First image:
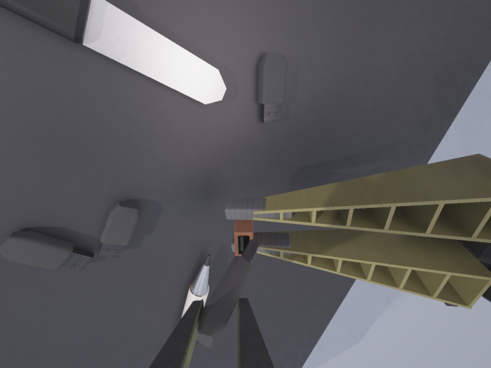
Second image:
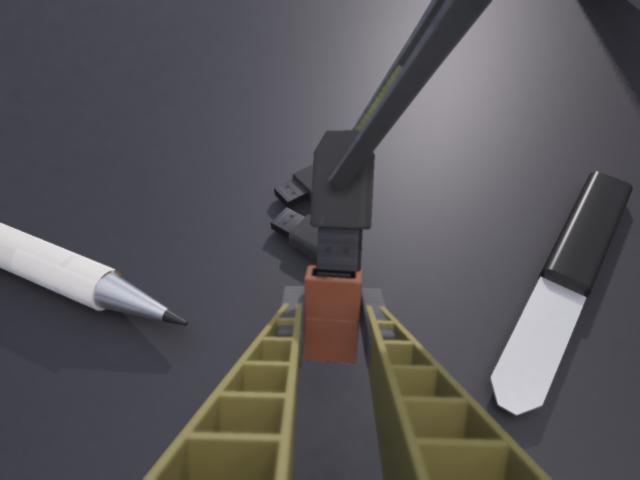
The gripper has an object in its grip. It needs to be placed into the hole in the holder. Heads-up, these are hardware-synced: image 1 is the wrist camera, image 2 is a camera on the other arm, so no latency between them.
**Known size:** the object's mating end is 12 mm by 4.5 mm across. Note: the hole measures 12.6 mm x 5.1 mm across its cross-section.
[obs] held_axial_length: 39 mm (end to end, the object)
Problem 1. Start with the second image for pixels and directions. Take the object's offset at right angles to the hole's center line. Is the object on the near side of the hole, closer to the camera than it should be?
Yes
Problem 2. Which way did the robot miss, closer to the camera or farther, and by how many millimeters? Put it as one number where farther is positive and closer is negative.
-4.2 mm
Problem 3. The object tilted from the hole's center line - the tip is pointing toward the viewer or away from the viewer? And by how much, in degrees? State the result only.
toward, 24°
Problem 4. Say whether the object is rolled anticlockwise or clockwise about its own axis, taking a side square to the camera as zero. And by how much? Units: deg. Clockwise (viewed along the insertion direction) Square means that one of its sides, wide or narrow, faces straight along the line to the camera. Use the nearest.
clockwise, 17°
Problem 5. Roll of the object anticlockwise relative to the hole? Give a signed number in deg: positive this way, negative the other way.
-14
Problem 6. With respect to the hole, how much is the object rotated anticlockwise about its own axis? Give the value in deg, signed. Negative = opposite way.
-14
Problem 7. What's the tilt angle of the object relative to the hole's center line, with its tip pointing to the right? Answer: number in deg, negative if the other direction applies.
-1
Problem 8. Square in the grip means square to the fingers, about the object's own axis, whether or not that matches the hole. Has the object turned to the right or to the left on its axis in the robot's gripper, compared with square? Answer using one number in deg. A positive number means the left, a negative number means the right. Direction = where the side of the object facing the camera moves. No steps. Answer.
14
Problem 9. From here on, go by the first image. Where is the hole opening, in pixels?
[243, 245]
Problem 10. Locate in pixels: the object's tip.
[252, 248]
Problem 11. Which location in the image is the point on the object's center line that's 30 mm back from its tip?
[219, 311]
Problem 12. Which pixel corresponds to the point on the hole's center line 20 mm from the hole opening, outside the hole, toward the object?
[242, 284]
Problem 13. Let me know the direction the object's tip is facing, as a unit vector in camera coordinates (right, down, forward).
[0.42, -0.47, 0.78]
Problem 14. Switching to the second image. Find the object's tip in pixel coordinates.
[338, 270]
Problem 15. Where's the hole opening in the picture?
[333, 273]
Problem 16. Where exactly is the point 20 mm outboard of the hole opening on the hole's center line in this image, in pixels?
[336, 209]
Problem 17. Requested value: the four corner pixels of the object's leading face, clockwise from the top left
[315, 269], [320, 268], [360, 271], [356, 272]
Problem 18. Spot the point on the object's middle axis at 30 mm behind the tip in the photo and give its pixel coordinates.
[343, 164]
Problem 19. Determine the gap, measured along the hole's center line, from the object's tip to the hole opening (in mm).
3.2 mm
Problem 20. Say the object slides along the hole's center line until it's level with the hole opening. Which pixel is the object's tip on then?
[337, 280]
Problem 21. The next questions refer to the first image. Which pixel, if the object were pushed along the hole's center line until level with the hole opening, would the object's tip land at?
[252, 243]
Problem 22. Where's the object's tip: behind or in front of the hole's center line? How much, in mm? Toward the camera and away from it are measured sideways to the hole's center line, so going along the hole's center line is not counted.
in front, 1.4 mm
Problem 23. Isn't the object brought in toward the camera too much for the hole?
Yes
